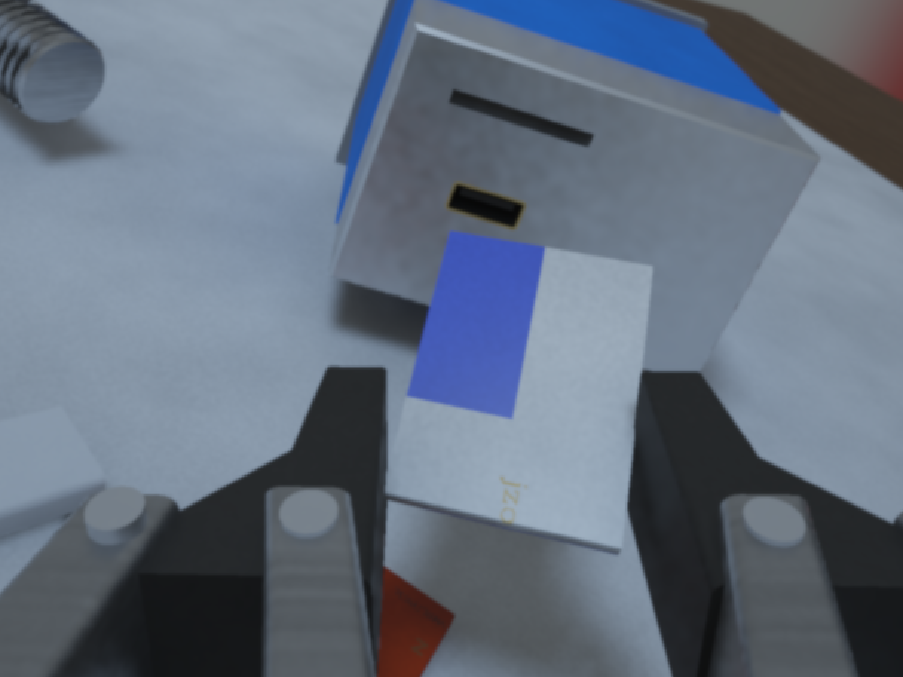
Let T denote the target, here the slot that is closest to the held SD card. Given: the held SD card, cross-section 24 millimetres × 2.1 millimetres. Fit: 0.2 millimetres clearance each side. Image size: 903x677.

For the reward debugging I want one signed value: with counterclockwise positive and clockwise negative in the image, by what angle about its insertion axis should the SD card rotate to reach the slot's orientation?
-18°
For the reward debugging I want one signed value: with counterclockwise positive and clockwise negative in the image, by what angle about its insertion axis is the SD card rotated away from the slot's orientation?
18°
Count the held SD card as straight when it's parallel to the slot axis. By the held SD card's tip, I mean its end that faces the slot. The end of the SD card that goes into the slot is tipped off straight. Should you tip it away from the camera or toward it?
away
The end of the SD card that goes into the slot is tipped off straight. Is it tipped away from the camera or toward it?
toward
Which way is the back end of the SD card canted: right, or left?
It's canted left.
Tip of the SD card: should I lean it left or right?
Left.
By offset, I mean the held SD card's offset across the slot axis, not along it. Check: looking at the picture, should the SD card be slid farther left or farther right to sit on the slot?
Farther right
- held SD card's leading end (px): [549, 251]
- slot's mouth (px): [521, 118]
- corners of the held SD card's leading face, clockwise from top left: [450, 229], [653, 265], [650, 274], [450, 238]
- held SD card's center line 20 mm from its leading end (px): [519, 410]
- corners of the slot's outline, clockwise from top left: [453, 88], [594, 134], [588, 148], [448, 102]
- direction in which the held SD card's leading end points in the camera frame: [0.24, -0.79, 0.56]
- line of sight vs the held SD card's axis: 59°
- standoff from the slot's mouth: 44 mm
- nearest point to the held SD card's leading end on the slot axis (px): [556, 253]
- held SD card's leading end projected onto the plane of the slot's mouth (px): [516, 117]
